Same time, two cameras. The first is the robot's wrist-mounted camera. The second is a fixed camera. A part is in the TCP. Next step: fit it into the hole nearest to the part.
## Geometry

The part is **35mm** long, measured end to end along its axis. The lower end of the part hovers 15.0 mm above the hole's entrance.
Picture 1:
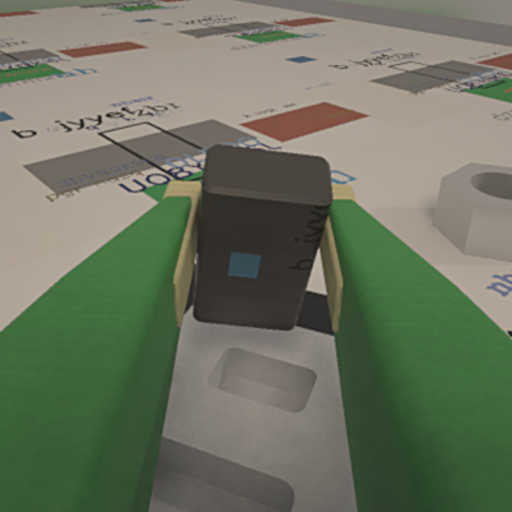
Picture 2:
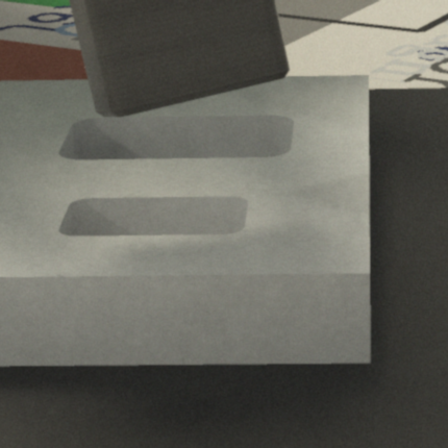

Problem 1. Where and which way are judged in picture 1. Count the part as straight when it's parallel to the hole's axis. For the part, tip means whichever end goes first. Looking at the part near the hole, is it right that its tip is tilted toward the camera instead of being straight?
No
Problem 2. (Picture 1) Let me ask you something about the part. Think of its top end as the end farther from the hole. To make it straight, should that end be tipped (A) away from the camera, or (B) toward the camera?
A
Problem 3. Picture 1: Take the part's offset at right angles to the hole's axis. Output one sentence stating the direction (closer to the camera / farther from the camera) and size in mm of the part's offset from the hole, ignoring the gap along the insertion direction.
The part is 5 mm farther from the camera.
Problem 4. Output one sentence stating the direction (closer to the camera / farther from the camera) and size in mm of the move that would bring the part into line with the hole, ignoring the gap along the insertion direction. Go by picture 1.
Move it 5 mm closer to the camera.
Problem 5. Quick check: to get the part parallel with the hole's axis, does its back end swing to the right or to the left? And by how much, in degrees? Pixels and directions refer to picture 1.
6° left
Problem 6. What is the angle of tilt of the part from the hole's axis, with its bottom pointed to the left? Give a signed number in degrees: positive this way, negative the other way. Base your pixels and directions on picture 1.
6
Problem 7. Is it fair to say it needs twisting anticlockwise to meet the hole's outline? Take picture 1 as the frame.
No
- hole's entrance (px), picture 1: (262, 377)
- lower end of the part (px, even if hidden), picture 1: (245, 304)
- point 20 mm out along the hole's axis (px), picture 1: (264, 300)
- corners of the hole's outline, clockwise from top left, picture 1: (228, 345), (319, 371), (301, 415), (202, 384)
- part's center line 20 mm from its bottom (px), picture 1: (257, 235)
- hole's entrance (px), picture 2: (155, 215)
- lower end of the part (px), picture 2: (193, 97)
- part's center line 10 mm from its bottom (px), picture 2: (172, 6)
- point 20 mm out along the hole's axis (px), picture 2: (144, 45)
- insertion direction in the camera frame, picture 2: [0.03, 0.90, 0.43]
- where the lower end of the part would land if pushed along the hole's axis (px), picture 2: (199, 225)
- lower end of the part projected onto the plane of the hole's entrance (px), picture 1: (244, 359)
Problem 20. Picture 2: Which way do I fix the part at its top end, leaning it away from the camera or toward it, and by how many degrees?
Toward the camera, 14°
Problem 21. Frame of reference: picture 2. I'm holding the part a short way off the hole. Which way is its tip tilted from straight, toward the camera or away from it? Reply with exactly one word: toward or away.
toward
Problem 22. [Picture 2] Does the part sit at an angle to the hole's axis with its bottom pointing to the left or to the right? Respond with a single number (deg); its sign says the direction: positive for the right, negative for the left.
10
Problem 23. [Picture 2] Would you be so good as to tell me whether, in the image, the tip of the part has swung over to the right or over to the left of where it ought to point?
It has swung 10° over to the right.
